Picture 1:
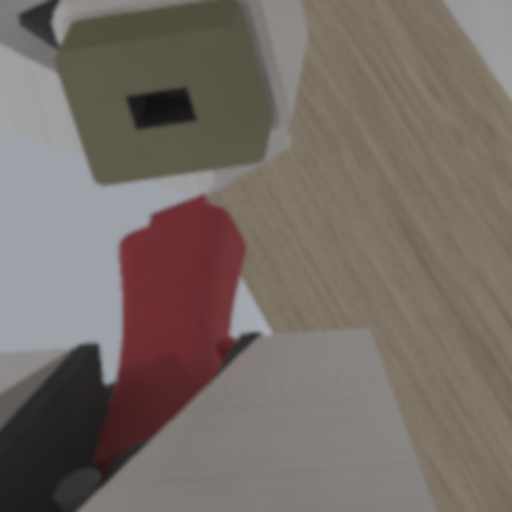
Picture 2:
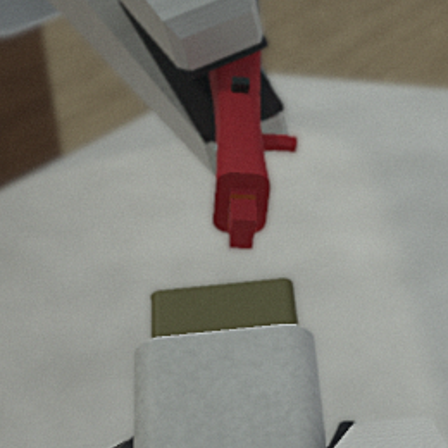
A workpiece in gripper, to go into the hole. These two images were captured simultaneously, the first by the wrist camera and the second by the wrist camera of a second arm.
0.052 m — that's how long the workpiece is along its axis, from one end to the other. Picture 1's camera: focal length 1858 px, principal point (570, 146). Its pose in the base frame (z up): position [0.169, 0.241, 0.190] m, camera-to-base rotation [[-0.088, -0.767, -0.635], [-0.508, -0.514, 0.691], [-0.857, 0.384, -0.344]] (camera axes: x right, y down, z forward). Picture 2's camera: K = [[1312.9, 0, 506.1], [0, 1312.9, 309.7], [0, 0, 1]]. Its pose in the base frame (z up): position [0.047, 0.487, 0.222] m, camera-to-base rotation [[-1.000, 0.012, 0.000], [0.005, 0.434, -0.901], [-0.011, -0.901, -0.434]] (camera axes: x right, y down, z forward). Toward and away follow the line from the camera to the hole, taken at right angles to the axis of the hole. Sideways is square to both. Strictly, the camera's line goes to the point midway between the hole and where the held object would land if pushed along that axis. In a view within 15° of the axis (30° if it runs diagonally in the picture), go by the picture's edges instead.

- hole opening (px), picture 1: (161, 108)
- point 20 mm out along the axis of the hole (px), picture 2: (222, 182)
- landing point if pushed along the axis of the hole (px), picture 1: (212, 116)

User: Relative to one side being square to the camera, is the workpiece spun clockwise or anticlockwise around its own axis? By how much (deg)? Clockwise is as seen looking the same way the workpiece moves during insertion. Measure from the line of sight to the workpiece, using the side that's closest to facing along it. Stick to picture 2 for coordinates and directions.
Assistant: anticlockwise, 6°
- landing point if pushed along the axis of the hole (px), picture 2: (250, 353)
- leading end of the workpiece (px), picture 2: (242, 234)
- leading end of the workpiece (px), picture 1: (185, 215)

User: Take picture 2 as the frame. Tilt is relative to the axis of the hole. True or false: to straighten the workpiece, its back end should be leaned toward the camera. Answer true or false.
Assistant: true
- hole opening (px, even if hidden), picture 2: (230, 331)

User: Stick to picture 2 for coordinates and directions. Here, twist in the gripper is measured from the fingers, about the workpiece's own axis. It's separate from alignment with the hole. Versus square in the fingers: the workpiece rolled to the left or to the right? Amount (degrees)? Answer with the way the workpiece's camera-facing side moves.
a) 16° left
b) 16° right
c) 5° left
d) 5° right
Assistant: b

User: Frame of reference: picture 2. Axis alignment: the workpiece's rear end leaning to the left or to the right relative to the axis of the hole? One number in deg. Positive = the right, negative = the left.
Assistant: 1

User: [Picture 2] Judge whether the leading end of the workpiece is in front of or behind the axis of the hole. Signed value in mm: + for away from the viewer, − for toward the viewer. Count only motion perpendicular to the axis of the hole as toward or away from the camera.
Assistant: 4.0

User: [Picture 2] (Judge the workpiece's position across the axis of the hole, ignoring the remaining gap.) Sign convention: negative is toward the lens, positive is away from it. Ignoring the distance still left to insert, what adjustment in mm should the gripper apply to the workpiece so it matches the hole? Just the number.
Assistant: -4.0
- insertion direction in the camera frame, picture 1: [-0.03, -0.51, 0.86]
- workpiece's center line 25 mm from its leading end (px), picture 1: (170, 412)
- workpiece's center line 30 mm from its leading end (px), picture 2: (235, 68)
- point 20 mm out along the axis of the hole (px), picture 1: (119, 236)

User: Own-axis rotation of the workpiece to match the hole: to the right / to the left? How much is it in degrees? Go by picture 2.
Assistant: left, 11°
